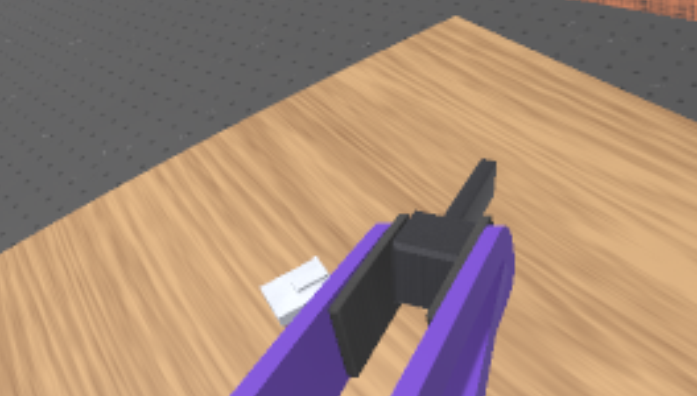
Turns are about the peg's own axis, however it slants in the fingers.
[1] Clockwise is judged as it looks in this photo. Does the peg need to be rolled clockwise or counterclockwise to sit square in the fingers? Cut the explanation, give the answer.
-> Counterclockwise
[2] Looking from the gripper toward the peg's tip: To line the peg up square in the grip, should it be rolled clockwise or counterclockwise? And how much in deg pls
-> Counterclockwise, 11.7 deg
